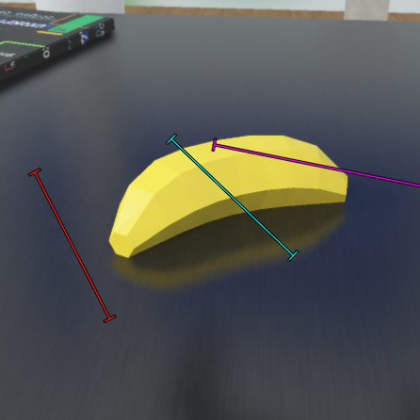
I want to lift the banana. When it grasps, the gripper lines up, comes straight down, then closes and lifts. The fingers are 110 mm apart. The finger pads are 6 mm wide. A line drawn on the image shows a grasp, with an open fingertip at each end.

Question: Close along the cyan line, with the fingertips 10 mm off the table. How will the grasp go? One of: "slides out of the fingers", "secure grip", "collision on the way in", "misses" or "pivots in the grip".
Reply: secure grip
